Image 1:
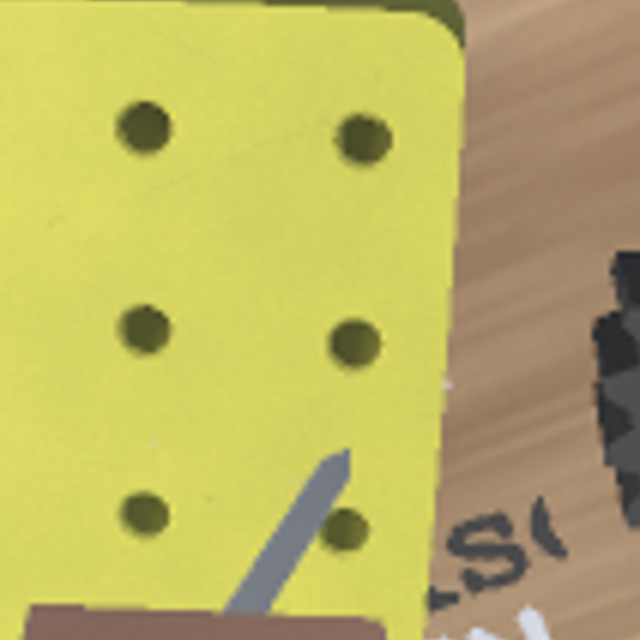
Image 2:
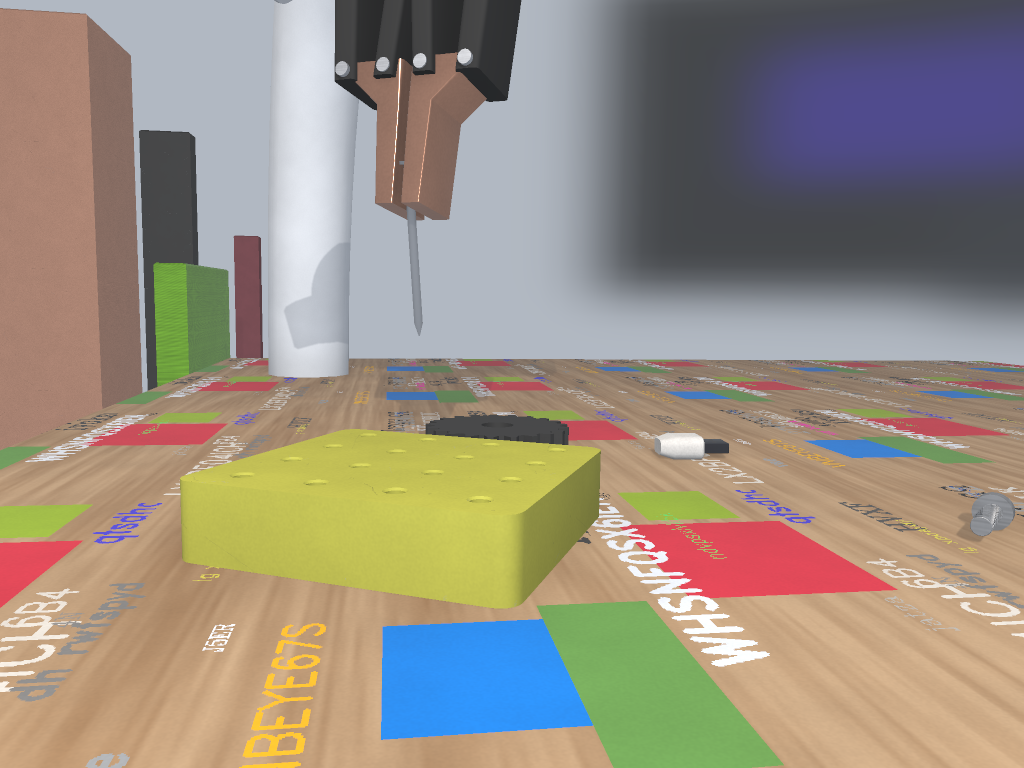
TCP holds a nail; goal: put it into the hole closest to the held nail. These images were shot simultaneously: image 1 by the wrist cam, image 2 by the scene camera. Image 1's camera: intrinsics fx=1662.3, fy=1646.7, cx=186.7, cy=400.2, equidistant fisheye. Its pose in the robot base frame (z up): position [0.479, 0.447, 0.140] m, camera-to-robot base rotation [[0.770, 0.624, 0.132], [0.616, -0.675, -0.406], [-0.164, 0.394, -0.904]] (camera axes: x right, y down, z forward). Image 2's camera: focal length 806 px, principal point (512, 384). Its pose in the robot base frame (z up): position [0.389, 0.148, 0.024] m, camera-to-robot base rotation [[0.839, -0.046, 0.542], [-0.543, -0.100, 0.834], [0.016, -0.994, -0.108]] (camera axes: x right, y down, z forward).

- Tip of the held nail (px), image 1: (346, 450)
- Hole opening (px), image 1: (356, 345)
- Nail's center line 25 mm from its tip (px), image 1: (259, 589)
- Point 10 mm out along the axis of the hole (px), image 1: (349, 381)
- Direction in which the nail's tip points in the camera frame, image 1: [0.34, -0.39, 0.86]
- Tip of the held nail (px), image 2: (419, 335)
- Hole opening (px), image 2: (427, 439)
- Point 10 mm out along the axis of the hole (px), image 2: (427, 410)
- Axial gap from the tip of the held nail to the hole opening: 35.2 mm
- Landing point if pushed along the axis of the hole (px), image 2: (418, 438)
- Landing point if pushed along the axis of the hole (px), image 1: (372, 311)

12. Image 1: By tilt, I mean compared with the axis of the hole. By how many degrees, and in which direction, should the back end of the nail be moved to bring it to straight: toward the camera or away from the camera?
2°, toward the camera

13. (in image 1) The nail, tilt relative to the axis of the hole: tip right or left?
Right

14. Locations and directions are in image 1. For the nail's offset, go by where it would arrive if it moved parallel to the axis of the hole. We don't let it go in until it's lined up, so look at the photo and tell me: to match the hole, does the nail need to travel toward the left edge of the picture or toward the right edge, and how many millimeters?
Toward the left edge, 1.0 mm

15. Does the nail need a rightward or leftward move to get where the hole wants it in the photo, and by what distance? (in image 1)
Leftward, 1.0 mm

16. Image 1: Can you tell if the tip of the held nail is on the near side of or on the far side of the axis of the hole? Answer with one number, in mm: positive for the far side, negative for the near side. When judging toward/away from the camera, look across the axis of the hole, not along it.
-4.2

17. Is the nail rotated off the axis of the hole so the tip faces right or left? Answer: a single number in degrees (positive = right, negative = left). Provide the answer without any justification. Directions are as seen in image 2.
4

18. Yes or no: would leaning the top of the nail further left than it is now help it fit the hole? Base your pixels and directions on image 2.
no
